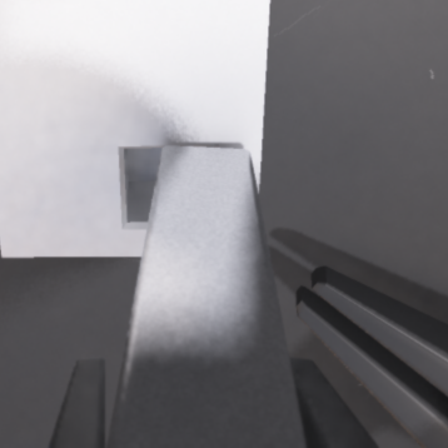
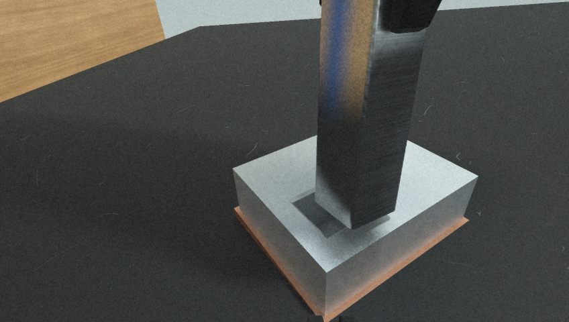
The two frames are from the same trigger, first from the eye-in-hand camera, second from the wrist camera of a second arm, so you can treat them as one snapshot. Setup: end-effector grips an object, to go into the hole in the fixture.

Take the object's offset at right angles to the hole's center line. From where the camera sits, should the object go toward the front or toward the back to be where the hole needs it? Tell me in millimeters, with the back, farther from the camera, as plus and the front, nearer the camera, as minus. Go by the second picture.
+3.7 mm

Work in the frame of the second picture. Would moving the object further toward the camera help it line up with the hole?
No

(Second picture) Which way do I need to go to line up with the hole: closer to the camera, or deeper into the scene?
Deeper into the scene.

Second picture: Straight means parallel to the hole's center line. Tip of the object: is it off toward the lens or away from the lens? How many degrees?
Toward the lens, 9°

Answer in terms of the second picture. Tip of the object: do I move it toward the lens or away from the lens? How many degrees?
Away from the lens, 9°

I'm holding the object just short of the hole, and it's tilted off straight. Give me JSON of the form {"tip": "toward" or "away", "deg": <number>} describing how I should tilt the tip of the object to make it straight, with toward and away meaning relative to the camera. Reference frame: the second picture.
{"tip": "away", "deg": 9}

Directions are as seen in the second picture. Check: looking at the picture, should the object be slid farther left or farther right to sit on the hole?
Farther left

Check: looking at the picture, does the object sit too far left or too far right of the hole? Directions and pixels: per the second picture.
Too far right

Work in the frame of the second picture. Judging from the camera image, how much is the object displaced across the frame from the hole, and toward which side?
7.7 mm toward the right
